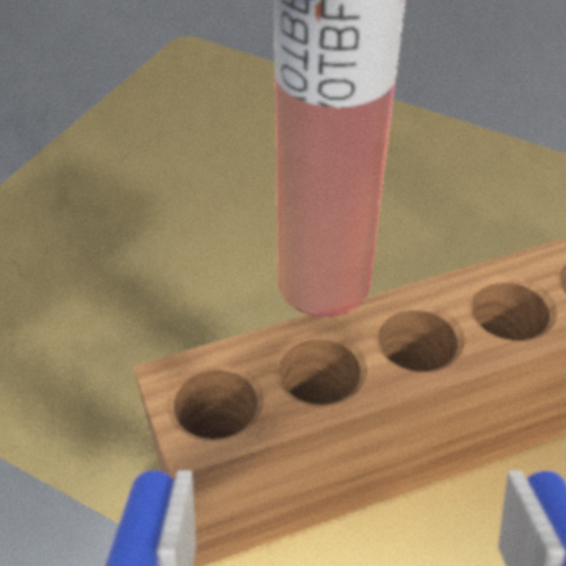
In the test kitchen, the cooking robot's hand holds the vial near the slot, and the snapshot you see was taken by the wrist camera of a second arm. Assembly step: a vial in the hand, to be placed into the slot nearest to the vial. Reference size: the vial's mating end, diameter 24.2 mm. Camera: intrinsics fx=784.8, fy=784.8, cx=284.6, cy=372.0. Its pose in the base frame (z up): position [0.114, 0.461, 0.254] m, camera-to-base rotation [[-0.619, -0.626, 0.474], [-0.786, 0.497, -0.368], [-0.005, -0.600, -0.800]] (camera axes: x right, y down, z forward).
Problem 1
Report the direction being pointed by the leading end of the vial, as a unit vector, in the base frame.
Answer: [0.01, 0.00, -1.00]
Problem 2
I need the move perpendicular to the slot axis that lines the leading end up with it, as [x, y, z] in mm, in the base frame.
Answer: [0.0, -0.1, 0.0]
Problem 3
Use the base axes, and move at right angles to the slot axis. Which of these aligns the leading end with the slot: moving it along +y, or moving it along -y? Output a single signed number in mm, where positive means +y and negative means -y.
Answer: -0.1
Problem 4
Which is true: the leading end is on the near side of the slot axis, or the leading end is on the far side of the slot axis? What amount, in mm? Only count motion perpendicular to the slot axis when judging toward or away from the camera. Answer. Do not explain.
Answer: Near side, 0.1 mm
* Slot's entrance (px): (319, 367)
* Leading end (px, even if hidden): (323, 284)
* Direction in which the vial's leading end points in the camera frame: [0.00, 0.60, 0.80]
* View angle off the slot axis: 37 degrees
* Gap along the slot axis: 36.2 mm
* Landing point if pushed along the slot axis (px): (319, 367)
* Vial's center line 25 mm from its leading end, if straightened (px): (327, 212)
